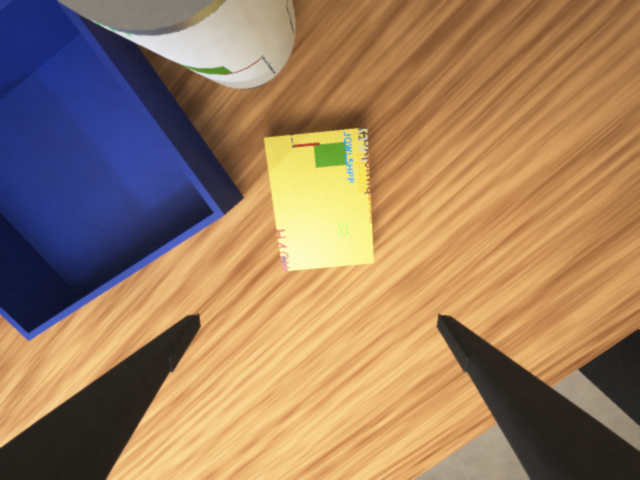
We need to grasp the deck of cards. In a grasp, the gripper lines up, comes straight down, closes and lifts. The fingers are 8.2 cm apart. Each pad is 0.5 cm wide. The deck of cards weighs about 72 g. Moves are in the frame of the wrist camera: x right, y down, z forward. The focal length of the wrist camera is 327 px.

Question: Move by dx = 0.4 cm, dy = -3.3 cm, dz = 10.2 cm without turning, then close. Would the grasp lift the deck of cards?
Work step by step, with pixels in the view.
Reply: Open fingertips: (262, 231) and (387, 231)
Their height above the table: 1.3 cm
Way in: clear.
The fingers overlap it by 0.4 cm from their tips.
Width at the pads: 6.1 cm
Once gripped, the pads press on it about 5° from head-on.
Weight: about 72 g
Center of mass: (321, 201), 1.9 cm horizontally from the middle of where it's gripped
The pads can hold that.
Answer: Yes.
